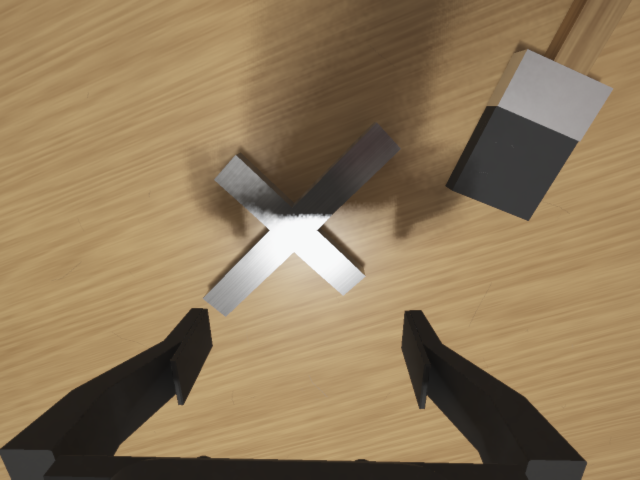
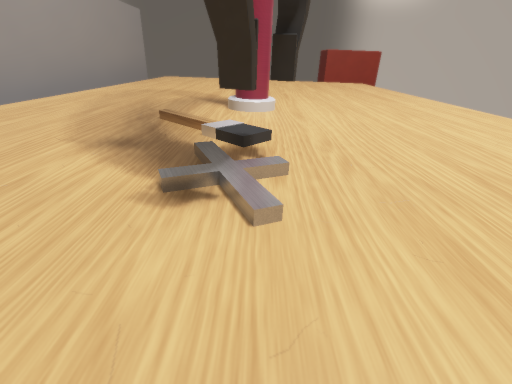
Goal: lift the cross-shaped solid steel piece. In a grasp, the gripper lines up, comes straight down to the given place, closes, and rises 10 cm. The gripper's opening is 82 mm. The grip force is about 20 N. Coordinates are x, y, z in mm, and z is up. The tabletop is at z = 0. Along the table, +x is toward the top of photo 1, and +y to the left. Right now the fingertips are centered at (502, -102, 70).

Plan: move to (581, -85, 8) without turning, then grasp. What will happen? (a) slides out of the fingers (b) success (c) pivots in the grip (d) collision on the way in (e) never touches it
d

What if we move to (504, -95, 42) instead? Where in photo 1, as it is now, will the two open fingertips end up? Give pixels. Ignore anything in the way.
(216, 291) and (379, 292)

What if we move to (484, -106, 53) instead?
(235, 338) and (402, 340)

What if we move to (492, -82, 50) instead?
(187, 320) and (352, 322)

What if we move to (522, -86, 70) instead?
(167, 285) and (367, 286)

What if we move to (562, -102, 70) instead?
(193, 191) and (415, 191)

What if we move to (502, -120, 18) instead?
(272, 273) and (417, 274)

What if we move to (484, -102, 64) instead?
(219, 351) and (396, 353)

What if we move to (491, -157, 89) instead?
(339, 384) and (555, 387)
